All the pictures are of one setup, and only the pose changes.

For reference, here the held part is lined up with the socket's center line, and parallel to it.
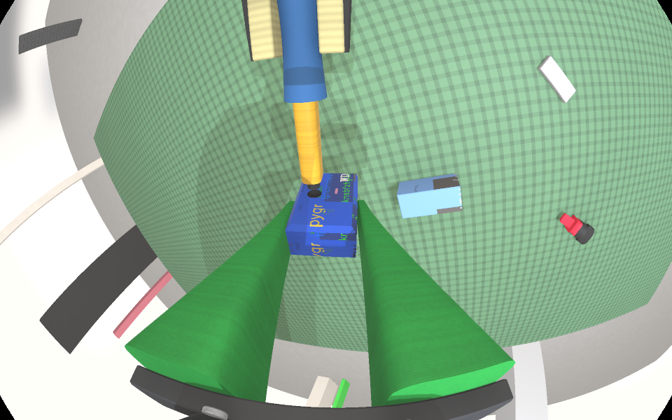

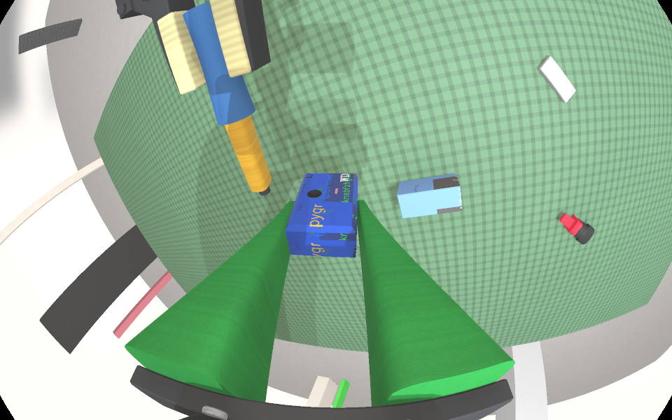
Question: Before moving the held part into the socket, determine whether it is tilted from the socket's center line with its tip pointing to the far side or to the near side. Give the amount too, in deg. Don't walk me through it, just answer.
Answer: 4 degrees to the far side
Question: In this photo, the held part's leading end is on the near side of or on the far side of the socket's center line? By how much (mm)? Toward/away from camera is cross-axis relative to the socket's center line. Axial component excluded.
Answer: 8.3 mm to the far side
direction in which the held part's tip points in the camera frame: [0.13, 0.71, 0.69]
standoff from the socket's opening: 0.5 mm

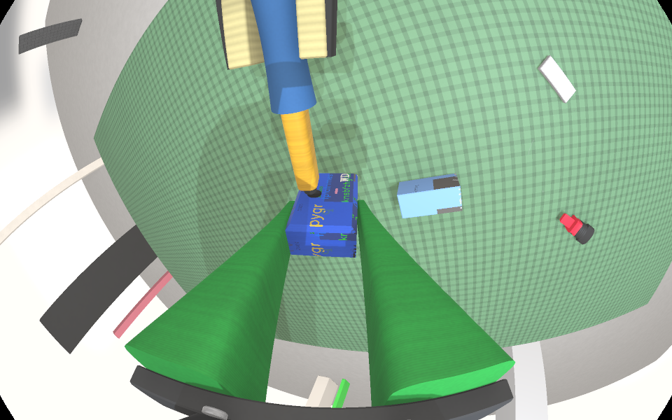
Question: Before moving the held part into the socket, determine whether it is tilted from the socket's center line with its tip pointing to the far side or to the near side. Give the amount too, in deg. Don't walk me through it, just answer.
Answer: 6 degrees to the far side
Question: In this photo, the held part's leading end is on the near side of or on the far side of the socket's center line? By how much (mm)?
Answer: 1.8 mm to the near side
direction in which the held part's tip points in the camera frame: [0.09, 0.71, 0.70]
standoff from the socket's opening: 3.1 mm

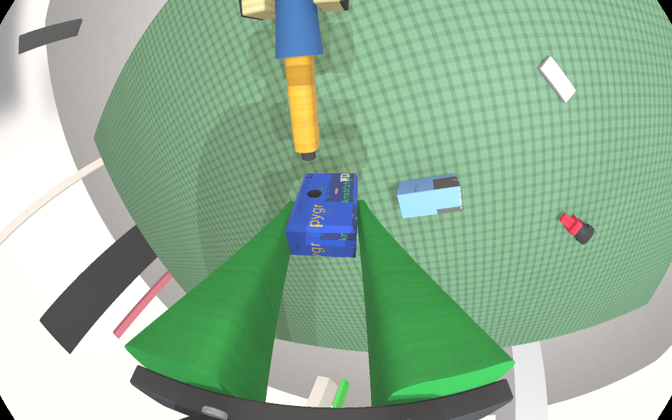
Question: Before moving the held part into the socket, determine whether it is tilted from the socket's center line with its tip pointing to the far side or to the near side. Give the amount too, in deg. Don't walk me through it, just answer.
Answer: 0 degrees
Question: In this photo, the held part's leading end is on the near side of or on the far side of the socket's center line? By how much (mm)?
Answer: 4.1 mm to the near side
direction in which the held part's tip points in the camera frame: [0.04, 0.78, 0.62]
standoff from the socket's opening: 20.1 mm

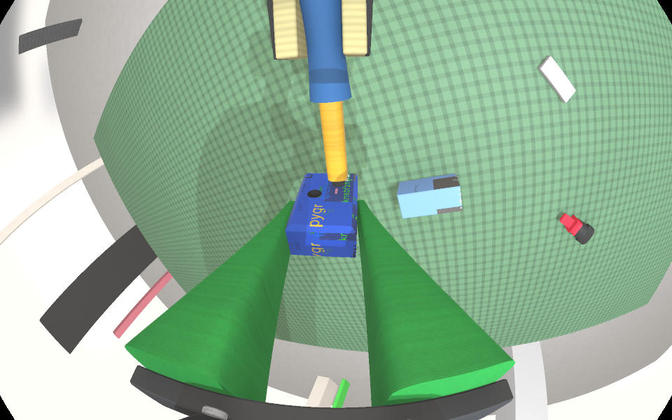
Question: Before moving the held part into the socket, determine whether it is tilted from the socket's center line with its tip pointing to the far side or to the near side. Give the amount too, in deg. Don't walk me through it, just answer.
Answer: 0 degrees
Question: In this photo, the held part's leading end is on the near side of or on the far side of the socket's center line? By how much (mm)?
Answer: 2.7 mm to the far side
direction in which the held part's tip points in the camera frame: [0.08, 0.78, 0.62]
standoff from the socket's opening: 2.6 mm

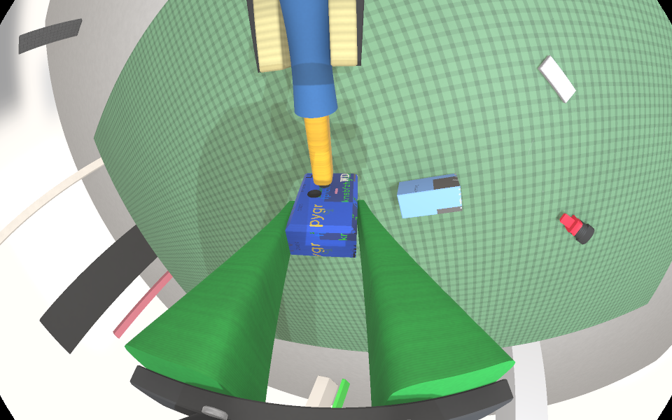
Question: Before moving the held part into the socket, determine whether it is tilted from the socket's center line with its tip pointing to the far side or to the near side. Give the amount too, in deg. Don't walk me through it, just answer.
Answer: 11 degrees to the far side
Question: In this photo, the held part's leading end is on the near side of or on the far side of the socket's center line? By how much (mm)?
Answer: 6.2 mm to the far side
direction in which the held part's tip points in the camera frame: [0.05, 0.64, 0.77]
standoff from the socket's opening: 0.7 mm

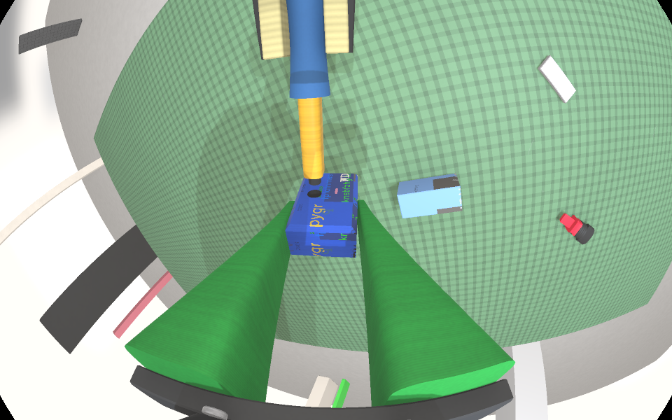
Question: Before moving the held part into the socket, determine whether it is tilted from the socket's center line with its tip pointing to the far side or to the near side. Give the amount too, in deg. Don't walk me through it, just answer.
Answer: 3 degrees to the near side
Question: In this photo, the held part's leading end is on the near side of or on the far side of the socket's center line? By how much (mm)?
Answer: 3.5 mm to the far side
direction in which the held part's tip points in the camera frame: [0.01, 0.81, 0.58]
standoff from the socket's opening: 3.7 mm

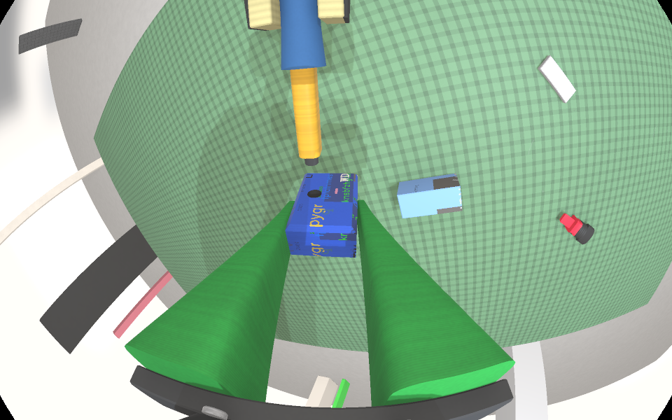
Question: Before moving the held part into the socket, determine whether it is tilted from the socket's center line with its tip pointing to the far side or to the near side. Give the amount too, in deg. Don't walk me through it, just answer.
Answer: 0 degrees
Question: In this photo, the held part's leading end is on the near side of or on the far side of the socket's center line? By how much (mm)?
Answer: 0.0 mm
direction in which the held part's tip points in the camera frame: [0.03, 0.78, 0.62]
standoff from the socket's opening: 15.6 mm
